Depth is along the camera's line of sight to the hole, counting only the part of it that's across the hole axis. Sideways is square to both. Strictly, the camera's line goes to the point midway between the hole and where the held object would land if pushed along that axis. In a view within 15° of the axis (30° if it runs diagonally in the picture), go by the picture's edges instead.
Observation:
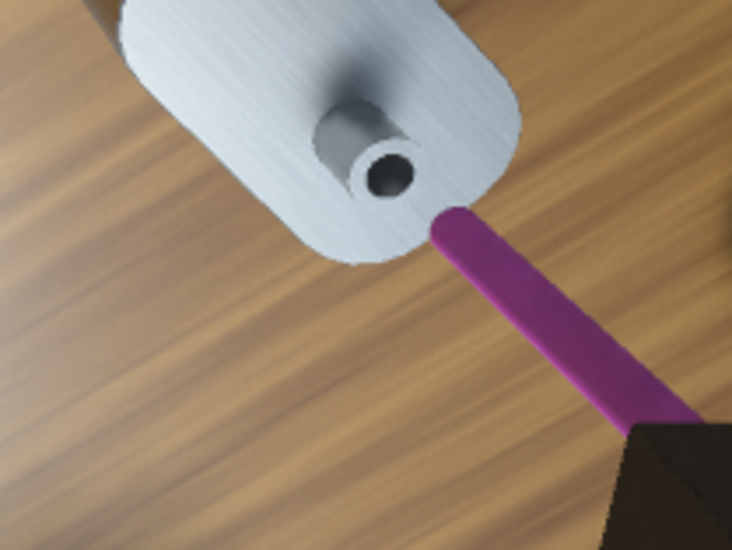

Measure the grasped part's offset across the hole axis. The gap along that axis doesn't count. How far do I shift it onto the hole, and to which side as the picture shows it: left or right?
1 mm to the left
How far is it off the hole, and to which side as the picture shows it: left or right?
1 mm to the right
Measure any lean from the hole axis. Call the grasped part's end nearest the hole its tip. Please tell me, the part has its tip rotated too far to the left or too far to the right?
Too far to the left.
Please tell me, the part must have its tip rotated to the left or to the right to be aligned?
To the right.
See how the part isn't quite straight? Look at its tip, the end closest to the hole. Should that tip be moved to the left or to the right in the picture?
Right
